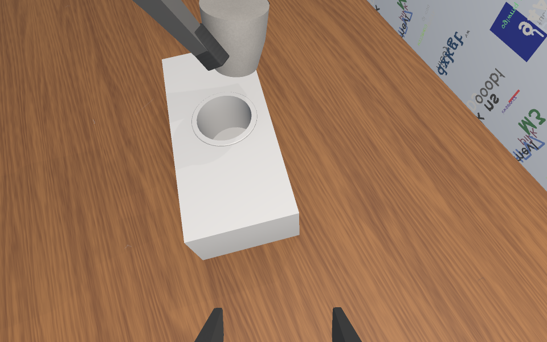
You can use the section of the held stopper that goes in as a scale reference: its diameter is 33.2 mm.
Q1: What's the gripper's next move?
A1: Tilt the held stopper's rear end 11° left and 9° toward the camera, pivoting on its bottom. Shift the held stopper 14.9 mm left and 17.1 mm toward the camera. Then slide it straight in.
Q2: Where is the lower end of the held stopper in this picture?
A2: [235, 63]
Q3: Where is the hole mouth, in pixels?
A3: [224, 117]
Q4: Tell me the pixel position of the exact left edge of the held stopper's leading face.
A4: [213, 65]
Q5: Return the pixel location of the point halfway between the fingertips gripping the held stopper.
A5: [240, 36]
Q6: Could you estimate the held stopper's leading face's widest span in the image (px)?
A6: 45 px
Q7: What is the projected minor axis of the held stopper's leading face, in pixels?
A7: 25 px
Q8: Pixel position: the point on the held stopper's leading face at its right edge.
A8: [257, 62]
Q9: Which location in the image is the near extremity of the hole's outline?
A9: [229, 139]
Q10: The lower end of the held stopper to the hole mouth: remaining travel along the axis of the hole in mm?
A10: 23.2 mm
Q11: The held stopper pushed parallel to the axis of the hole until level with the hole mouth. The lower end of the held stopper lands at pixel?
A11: [241, 90]
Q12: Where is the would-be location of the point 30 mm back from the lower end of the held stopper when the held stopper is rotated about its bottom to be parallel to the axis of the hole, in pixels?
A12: [225, 19]
